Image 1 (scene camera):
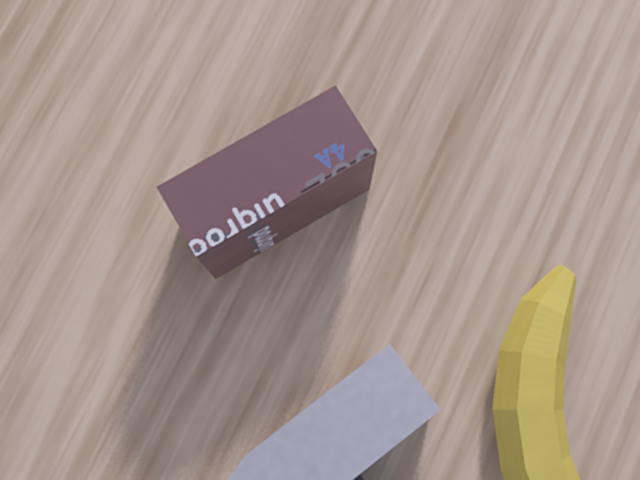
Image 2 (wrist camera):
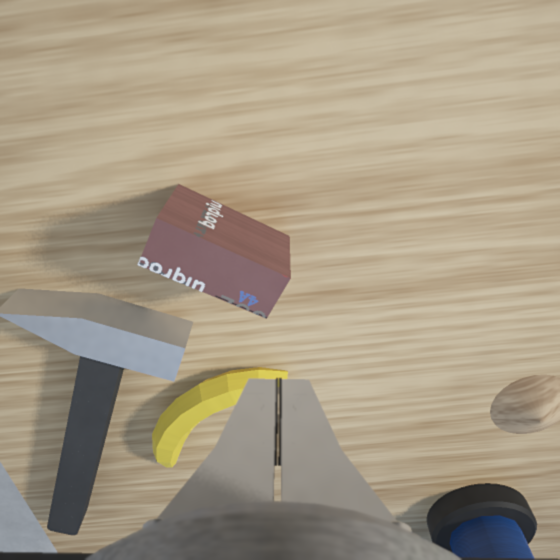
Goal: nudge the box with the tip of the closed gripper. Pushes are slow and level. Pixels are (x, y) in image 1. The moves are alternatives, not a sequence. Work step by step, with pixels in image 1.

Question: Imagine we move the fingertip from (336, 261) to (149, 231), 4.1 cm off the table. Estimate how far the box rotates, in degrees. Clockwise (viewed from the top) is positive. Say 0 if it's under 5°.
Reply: Center of mass: (271, 188)
Looking along the push, its line passes 2.6 cm left of the center of mass.
Pushing on the left turns it clockwise.
Answer: 28

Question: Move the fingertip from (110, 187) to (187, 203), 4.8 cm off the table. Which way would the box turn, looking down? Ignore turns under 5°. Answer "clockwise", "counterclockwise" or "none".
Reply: Center of mass: (271, 188)
Looking along the push, its line passes 1.7 cm right of the center of mass.
Pushing on the right turns it counterclockwise.
Answer: counterclockwise
